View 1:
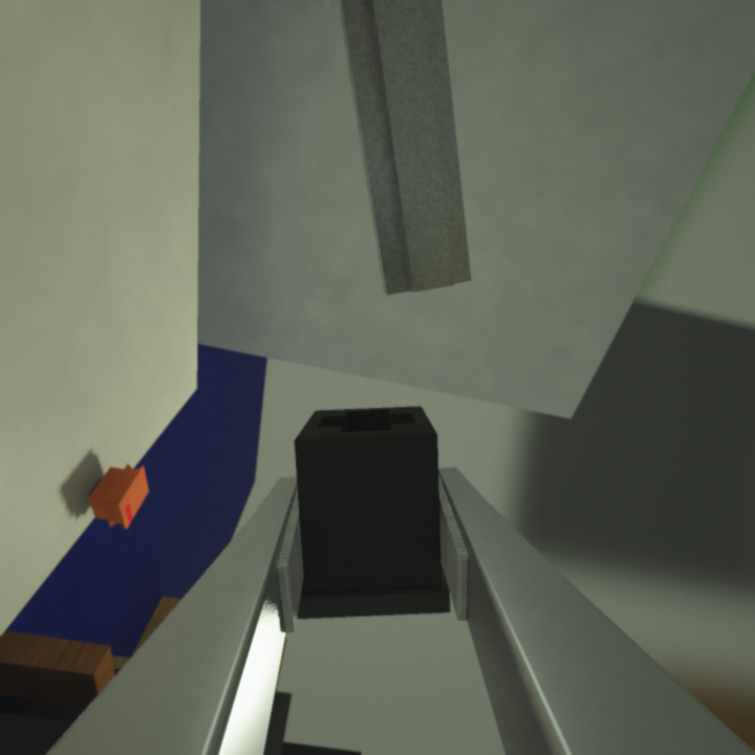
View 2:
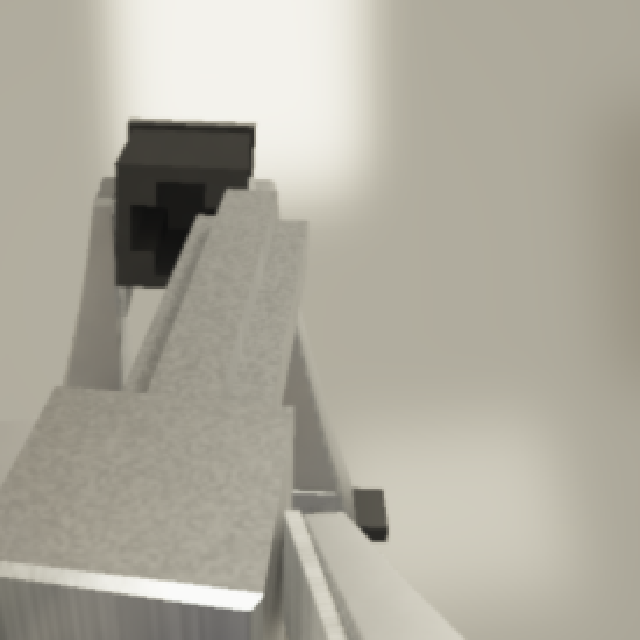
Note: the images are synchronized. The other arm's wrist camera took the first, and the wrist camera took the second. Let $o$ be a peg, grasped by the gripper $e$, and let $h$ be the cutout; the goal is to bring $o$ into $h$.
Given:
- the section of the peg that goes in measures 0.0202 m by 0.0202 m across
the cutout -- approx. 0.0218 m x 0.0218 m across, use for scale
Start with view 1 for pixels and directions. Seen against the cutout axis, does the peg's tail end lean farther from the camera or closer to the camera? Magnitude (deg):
7.8 degrees closer

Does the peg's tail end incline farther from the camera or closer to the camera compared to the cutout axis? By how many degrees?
7.8 degrees closer

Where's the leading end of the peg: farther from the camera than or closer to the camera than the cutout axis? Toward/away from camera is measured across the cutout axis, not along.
Farther

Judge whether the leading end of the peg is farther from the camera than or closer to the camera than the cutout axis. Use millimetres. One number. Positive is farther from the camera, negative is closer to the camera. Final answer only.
10

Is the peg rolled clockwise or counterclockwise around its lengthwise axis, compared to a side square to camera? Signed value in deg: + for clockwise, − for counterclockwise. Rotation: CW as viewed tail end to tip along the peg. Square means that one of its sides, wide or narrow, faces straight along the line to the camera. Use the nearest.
-9.9

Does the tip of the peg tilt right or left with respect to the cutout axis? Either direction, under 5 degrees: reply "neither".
Right

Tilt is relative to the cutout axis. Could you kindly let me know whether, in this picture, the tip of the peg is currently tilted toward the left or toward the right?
The tip is tilted toward the right.

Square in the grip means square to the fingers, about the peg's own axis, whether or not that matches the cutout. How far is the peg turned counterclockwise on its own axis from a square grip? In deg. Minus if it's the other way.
2.1
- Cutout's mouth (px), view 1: (367, 419)
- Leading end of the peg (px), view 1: (425, 287)
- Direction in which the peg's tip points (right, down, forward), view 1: [0.16, 0.96, 0.25]
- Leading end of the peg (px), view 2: (252, 240)
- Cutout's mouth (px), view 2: (179, 230)
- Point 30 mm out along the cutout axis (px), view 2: (167, 282)
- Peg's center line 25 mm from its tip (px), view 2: (231, 310)
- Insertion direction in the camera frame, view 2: [0.09, -0.40, 0.91]
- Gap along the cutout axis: 30 mm
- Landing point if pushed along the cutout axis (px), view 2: (253, 191)
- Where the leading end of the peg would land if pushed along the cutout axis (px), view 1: (429, 409)
